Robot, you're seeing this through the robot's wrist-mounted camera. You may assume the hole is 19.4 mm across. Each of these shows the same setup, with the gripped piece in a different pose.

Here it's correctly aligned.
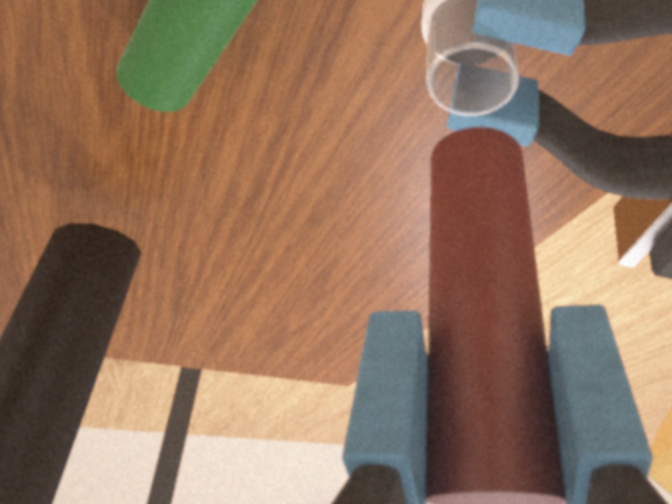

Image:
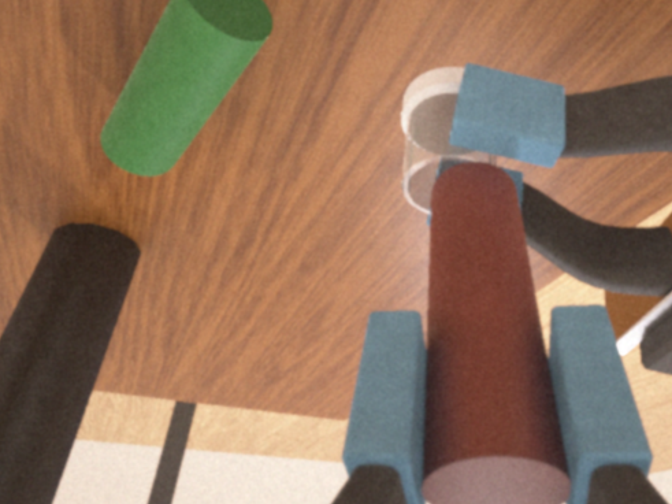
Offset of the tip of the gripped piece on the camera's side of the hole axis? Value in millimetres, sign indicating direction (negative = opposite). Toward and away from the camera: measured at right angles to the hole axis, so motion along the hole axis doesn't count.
0
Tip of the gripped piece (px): x=473, y=197
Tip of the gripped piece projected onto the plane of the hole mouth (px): x=473, y=188
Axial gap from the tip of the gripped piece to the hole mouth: 2 mm

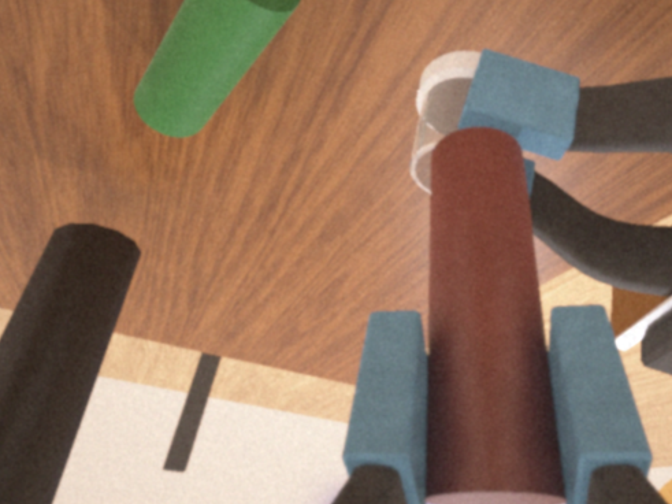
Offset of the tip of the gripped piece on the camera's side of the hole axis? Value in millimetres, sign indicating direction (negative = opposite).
10
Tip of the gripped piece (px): x=476, y=159
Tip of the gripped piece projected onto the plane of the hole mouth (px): x=477, y=146
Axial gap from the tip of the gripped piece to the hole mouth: 4 mm

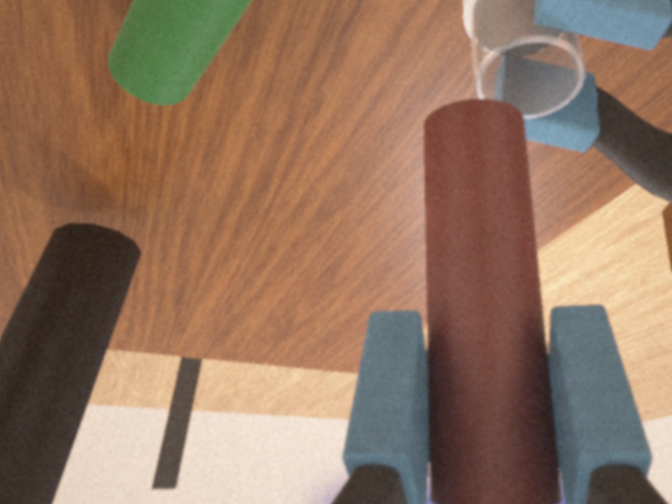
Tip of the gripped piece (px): x=473, y=126
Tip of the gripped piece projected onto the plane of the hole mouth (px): x=471, y=85
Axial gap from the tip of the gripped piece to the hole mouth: 11 mm

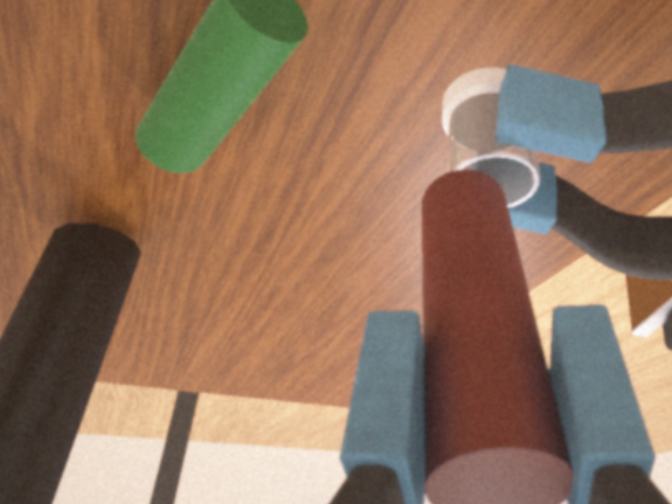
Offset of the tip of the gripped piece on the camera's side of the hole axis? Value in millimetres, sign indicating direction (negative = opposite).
4
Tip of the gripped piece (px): x=463, y=205
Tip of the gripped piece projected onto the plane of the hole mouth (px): x=462, y=174
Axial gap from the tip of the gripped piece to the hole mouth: 9 mm

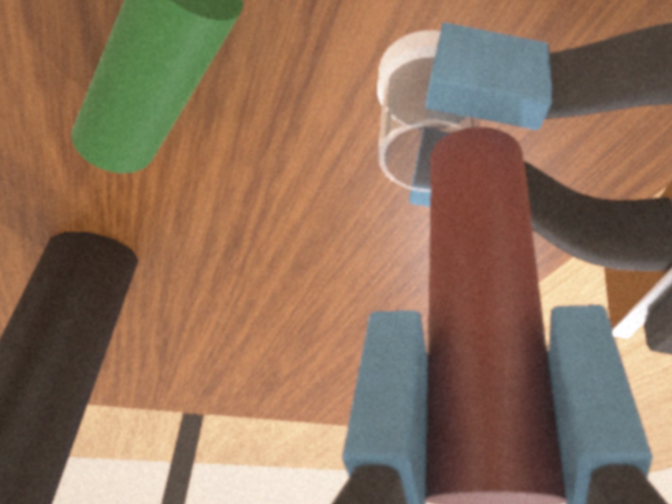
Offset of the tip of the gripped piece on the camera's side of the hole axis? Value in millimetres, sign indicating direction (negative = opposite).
0
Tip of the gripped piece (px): x=476, y=159
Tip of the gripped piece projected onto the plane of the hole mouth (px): x=476, y=157
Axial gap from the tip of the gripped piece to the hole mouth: 0 mm

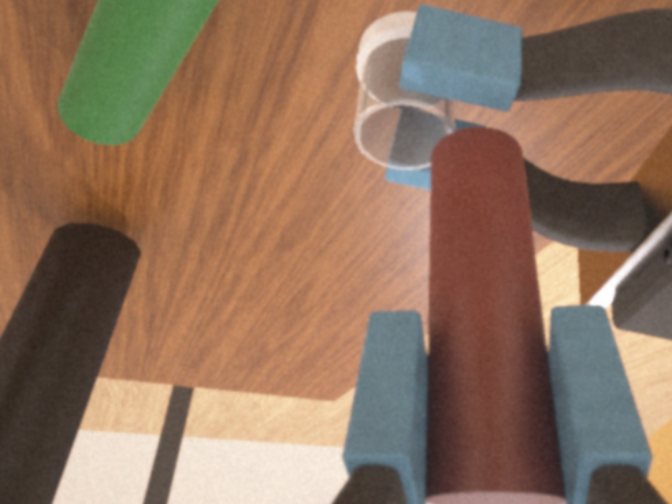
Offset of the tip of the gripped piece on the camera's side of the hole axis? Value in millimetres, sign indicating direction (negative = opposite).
0
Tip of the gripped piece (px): x=476, y=159
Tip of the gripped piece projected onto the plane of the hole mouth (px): x=475, y=136
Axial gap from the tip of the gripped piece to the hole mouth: 6 mm

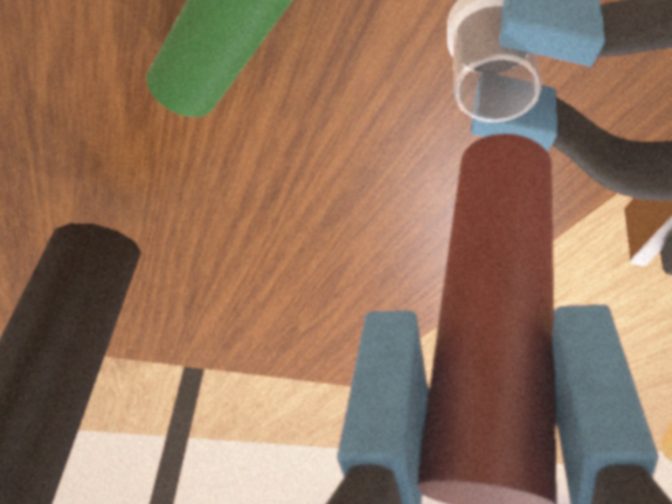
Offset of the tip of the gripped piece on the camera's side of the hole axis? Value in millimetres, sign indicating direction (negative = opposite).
5
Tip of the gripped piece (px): x=505, y=166
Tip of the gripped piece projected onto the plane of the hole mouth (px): x=496, y=76
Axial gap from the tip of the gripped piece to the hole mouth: 29 mm
